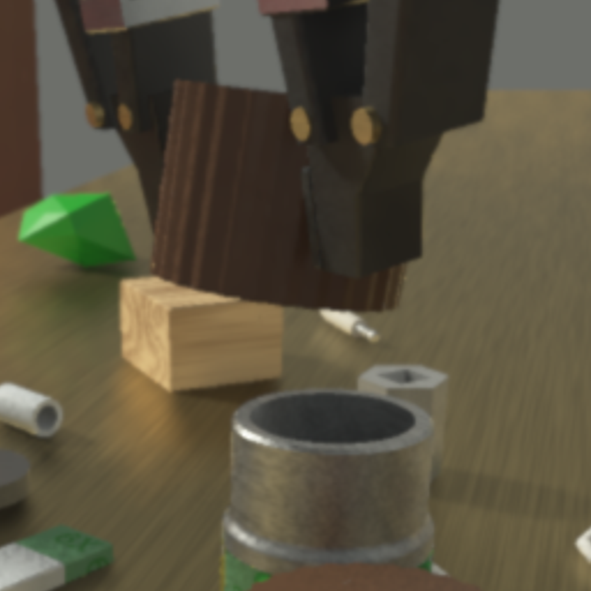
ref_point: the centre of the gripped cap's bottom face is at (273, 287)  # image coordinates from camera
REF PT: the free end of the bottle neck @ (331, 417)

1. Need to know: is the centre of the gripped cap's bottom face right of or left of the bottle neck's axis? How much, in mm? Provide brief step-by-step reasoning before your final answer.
Lower end at (273, 287), bottle neck at (331, 417)
Gap along the axis ≈ 25.3 mm
Pushed straight on, it lands at (269, 424)
Its miss has a component of 62.2 px left
Scale that way ≈ 5.5 px/mm
Offset = 62.2 / 5.5 = 11.3 mm
Answer: 11.3 mm left

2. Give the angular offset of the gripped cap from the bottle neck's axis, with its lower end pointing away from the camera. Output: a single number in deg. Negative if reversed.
-5

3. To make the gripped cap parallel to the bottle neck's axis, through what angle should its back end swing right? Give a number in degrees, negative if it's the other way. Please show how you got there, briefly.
Lower end at (273, 287)
20 mm back along its center line: (292, 169)
If it were straight, that would be at (276, 169)
The difference has a component of 15.9 px right
At about 5.96 px/mm, that's 15.9 / 5.96 = 2.7 mm
Its back end leans asin(2.7 / 20) = 8° that way, so its lower end points left
Answer: -8

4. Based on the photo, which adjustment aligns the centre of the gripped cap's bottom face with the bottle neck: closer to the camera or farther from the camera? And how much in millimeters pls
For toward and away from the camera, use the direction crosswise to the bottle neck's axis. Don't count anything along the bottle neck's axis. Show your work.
Lower end at (273, 287), bottle neck at (331, 417)
Gap along the axis ≈ 25.3 mm
Pushed straight on, it lands at (269, 424)
Its miss has a component of 9.1 px closer to the camera
Scale that way ≈ 1.72 px/mm
Offset = 9.1 / 1.72 = 5.3 mm
Answer: 5.3 mm farther

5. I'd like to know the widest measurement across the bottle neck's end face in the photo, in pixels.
194

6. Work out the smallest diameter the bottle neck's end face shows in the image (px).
60

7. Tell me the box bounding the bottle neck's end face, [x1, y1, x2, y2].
[236, 389, 430, 449]

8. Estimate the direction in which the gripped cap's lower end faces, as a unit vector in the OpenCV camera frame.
[-0.12, 0.94, 0.33]
